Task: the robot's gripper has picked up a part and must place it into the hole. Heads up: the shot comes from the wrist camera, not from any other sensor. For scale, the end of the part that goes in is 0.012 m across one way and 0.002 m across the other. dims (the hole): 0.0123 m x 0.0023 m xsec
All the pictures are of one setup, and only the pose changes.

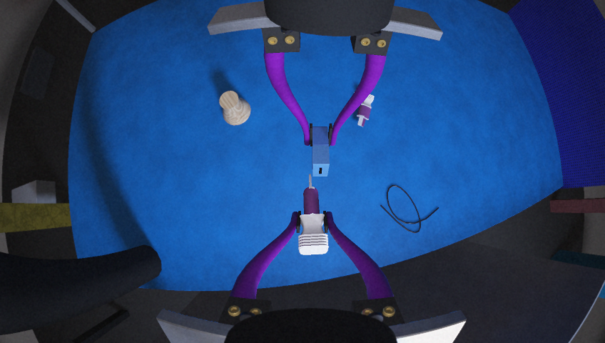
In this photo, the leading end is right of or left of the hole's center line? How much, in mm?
left, 8.8 mm

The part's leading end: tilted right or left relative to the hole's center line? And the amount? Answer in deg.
left, 3°

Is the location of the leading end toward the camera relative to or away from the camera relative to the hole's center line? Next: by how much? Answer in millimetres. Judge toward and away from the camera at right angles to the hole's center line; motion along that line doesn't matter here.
away, 9.4 mm

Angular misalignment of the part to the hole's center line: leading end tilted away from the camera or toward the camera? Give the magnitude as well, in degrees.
away, 11°

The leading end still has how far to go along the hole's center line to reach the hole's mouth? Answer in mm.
1.7 mm

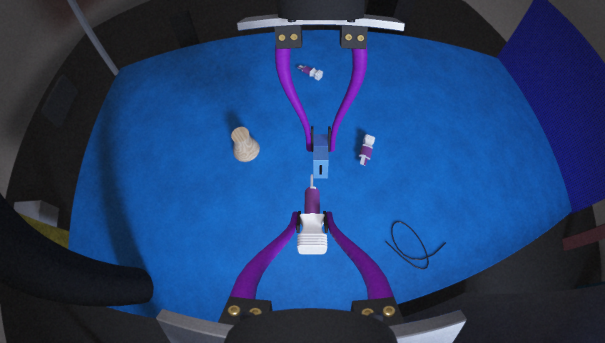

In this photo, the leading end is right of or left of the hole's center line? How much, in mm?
left, 7.3 mm

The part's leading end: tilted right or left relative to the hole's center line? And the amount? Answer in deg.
left, 2°

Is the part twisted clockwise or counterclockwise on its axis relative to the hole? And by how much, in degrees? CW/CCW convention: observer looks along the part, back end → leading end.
0°

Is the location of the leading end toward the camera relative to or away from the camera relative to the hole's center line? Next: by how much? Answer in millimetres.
away, 1.9 mm

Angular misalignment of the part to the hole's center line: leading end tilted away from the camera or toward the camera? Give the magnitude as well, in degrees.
toward, 6°

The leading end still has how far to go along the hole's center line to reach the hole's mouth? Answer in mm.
7.6 mm

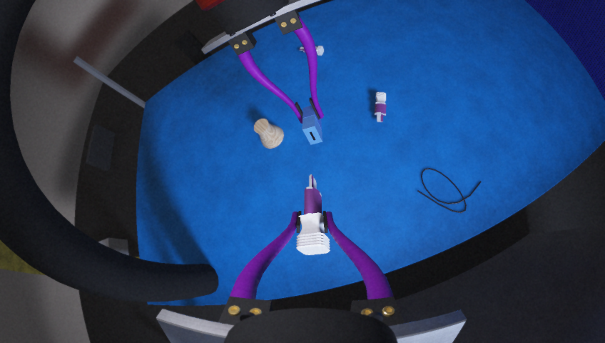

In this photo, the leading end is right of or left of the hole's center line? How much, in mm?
left, 0.1 mm

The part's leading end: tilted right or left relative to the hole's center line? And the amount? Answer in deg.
0°

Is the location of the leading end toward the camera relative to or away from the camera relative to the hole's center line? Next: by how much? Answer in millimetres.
toward, 0.1 mm

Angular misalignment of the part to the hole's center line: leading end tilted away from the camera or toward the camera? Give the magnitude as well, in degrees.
0°

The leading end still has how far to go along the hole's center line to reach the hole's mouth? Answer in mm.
51.0 mm

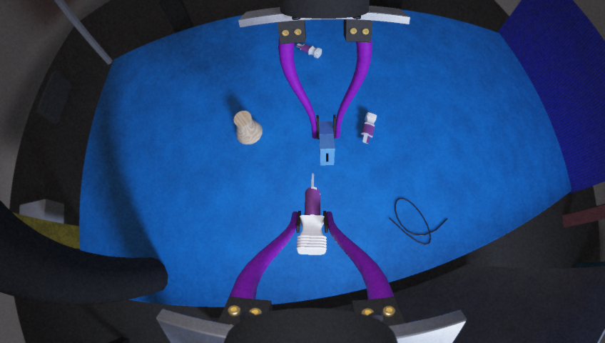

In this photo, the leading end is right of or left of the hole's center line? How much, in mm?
left, 13.0 mm

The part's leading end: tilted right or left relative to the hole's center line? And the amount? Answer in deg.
right, 1°

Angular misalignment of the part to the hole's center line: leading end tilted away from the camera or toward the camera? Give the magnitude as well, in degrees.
toward, 3°

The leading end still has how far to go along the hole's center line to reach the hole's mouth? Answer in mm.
20.4 mm

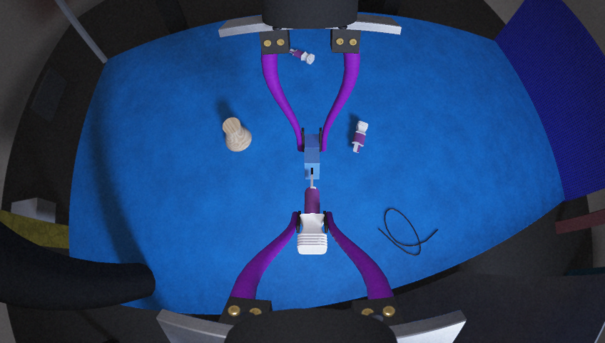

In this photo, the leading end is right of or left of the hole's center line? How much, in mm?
0.0 mm

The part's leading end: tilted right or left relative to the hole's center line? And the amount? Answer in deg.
0°

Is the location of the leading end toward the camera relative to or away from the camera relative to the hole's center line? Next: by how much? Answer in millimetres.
0.0 mm

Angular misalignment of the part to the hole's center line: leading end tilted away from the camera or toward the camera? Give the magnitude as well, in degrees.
0°

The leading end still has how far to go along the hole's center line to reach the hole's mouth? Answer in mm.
6.1 mm

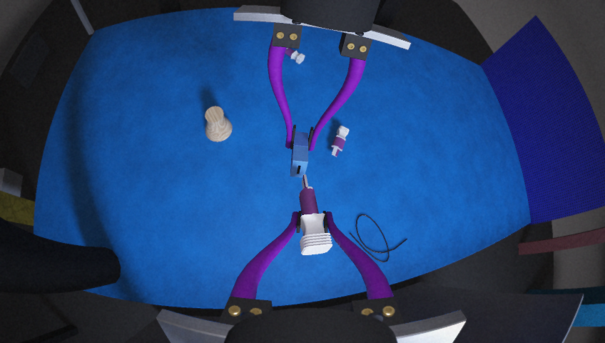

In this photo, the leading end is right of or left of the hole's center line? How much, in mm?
right, 4.4 mm

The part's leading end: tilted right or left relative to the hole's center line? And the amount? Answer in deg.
left, 10°

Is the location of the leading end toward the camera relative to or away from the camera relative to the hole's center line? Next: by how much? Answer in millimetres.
0.0 mm

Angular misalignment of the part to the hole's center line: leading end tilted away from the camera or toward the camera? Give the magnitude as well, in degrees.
toward, 1°

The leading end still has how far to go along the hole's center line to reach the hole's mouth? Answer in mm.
8.2 mm
